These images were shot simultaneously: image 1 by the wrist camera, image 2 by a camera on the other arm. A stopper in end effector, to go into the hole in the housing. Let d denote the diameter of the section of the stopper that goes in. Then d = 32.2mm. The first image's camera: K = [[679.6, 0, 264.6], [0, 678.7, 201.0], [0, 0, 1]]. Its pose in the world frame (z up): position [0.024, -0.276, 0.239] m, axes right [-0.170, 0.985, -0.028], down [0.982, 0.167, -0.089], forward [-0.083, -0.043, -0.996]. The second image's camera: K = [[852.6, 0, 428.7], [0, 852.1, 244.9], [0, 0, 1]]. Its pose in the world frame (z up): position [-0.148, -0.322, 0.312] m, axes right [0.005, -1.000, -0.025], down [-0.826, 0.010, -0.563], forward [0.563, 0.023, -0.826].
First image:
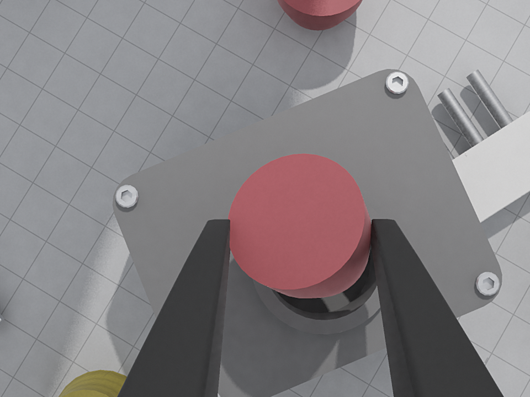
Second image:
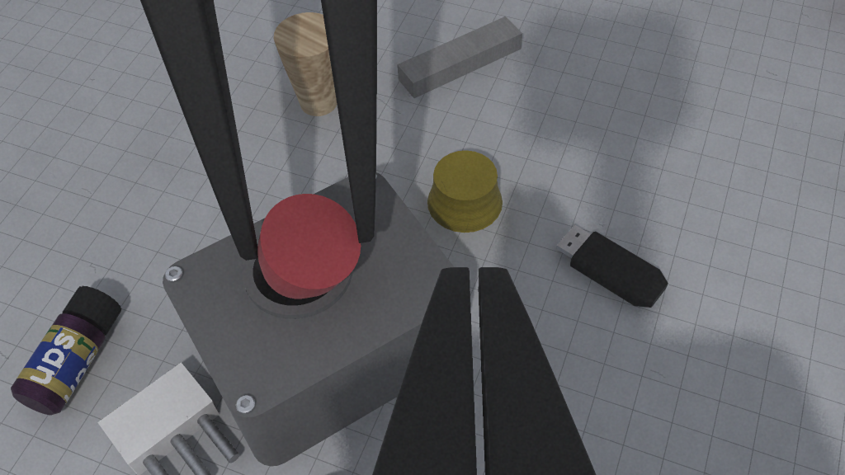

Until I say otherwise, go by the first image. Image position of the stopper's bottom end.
[322, 250]
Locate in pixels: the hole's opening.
[322, 260]
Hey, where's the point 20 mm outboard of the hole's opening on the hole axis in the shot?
[327, 260]
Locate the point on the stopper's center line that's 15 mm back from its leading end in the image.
[306, 233]
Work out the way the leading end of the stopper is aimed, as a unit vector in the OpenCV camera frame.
[0.34, 0.35, 0.87]
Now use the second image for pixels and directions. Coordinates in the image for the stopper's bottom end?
[296, 264]
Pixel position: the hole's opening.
[297, 267]
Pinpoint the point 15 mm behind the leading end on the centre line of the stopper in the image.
[305, 251]
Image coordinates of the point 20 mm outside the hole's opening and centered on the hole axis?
[288, 236]
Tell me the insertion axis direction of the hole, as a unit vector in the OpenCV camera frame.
[0.02, 0.56, 0.83]
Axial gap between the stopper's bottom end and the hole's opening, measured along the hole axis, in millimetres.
5 mm
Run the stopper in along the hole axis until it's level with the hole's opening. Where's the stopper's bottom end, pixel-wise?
[298, 273]
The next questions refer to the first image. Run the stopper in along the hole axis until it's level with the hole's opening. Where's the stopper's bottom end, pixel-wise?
[321, 251]
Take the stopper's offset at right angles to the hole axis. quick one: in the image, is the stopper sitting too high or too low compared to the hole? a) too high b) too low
a
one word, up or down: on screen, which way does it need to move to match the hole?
down
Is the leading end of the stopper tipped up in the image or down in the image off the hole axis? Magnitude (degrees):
16° down
